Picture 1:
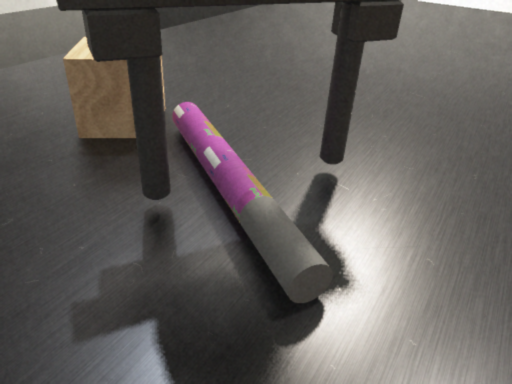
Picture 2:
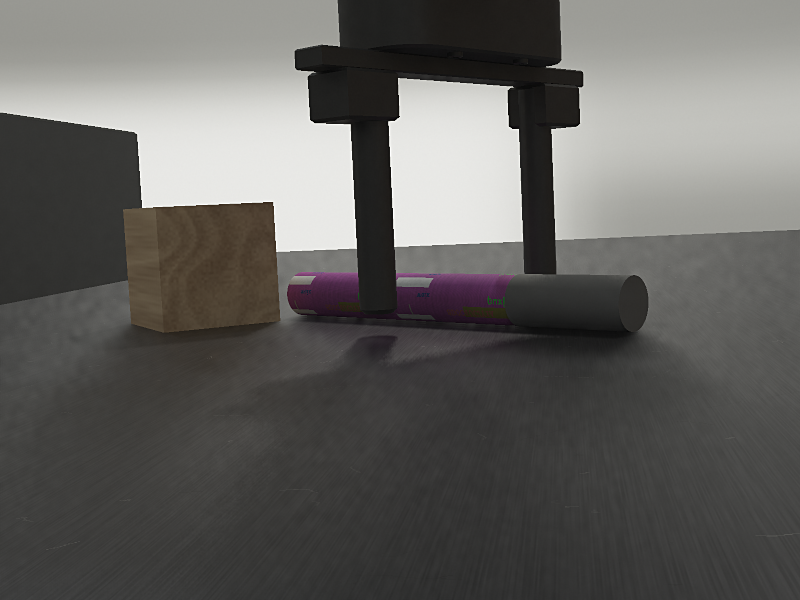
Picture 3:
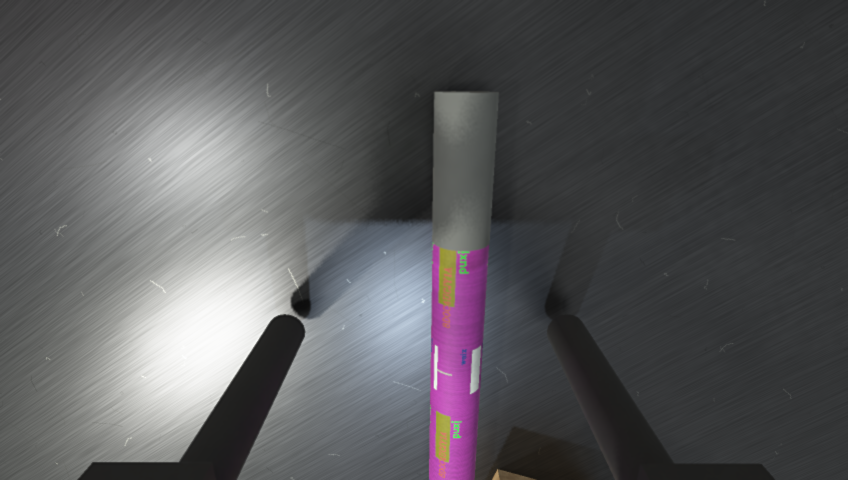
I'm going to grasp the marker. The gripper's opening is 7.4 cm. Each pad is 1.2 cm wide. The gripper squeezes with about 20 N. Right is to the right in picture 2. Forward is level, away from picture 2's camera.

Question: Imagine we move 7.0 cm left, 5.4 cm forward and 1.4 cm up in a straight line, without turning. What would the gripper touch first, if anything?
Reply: The wooden cube
